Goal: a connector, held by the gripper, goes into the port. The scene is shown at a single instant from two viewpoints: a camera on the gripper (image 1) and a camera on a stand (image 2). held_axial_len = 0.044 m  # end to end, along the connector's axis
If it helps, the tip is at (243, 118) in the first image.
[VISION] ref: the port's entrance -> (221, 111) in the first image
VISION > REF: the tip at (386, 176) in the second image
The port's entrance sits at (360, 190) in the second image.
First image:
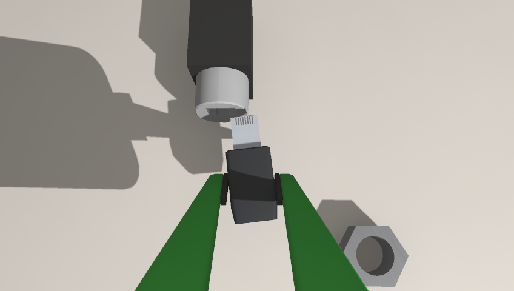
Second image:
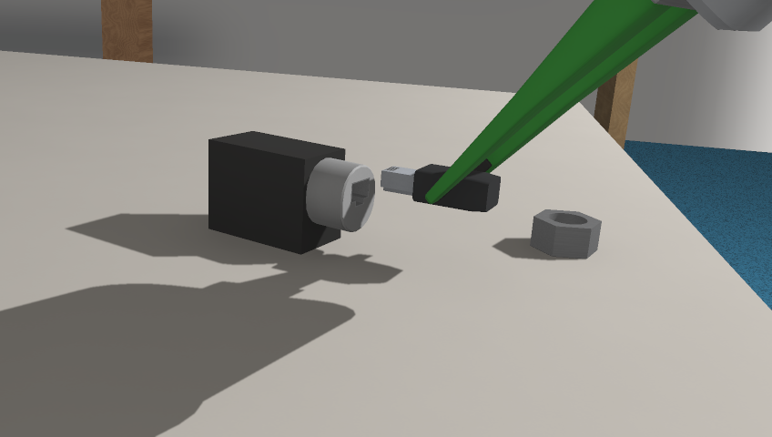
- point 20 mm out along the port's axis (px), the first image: (220, 153)
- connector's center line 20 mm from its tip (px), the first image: (249, 162)
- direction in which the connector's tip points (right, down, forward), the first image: [-0.12, -0.96, 0.26]
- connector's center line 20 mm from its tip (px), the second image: (433, 183)
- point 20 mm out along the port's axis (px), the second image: (404, 200)
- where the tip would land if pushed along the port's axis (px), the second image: (375, 173)
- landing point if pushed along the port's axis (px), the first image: (243, 106)

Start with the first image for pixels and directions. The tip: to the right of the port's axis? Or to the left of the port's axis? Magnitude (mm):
10.0 mm right

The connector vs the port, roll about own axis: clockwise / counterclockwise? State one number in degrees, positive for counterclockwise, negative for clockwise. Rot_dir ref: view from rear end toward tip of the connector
-1

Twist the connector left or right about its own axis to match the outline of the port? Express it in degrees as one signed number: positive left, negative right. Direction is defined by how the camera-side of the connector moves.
+1

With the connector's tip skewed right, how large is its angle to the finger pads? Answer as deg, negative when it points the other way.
-7

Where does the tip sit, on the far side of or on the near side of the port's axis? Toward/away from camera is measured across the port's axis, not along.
near side

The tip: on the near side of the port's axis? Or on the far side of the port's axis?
near side

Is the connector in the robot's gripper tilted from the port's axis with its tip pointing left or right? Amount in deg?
7° left

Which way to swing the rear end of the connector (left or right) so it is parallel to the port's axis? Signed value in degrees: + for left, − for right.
+7

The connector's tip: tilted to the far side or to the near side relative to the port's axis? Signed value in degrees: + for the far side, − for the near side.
+1
